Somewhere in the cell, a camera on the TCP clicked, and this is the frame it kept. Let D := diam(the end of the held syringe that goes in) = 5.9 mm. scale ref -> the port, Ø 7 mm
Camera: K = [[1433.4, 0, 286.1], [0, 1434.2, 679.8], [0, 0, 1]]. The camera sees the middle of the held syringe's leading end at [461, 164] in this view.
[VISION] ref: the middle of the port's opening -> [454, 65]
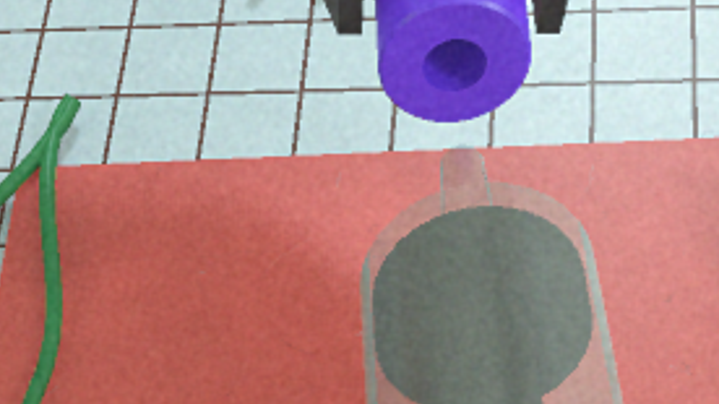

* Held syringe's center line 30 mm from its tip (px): [485, 357]
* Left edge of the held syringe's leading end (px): [439, 167]
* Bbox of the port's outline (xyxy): [422, 39, 486, 91]
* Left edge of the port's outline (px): [422, 70]
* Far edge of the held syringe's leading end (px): [463, 182]
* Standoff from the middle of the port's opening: 12 mm
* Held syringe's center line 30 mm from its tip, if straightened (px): [479, 394]
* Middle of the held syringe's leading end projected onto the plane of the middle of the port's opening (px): [455, 82]
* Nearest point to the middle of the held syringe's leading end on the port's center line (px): [460, 148]

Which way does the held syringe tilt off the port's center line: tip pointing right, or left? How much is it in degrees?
Left, 2°

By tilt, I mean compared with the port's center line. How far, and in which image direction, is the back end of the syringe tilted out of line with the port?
2° to the right

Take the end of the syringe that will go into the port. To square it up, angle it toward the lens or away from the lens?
Toward the lens

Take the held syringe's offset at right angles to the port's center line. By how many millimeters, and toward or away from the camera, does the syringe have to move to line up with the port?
2 mm toward the camera.

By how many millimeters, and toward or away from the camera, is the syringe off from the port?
2 mm away from the camera.
